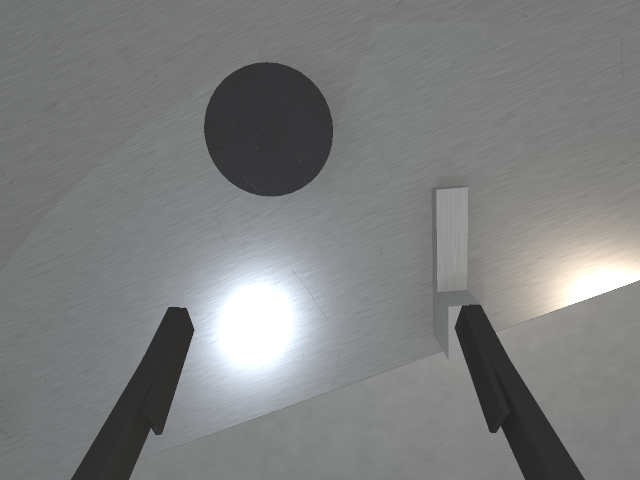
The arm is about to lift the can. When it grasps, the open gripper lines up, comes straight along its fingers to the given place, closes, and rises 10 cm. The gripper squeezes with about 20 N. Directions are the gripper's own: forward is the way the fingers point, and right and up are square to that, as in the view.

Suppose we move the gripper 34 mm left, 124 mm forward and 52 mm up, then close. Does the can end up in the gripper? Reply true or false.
false

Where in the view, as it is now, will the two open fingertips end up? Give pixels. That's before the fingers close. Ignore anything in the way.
[168, 83] and [354, 80]

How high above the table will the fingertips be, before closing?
109 mm
